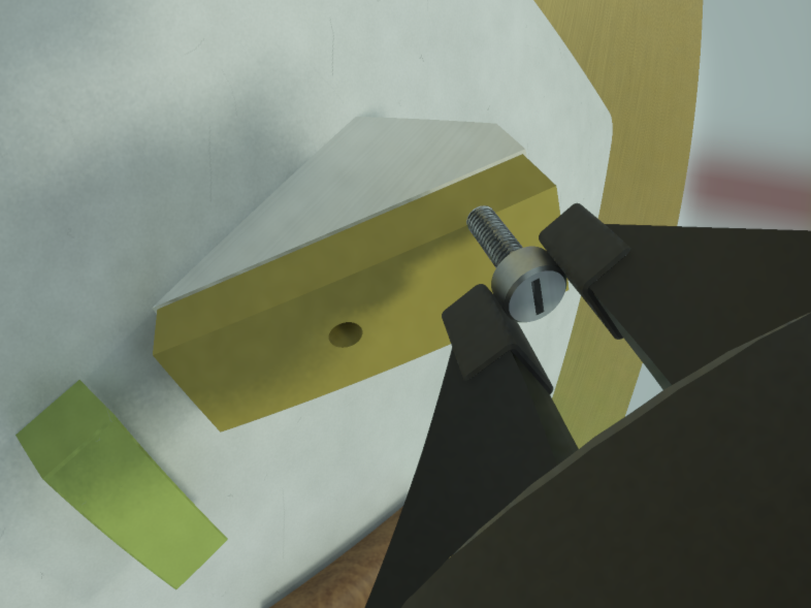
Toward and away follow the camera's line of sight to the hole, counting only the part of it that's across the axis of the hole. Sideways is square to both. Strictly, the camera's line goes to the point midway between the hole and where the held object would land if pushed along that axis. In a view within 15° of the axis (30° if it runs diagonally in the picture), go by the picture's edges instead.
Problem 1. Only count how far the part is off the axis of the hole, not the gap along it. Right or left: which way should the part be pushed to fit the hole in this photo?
It should be pushed to the left.
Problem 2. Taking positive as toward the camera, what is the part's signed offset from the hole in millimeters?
+16.3 mm
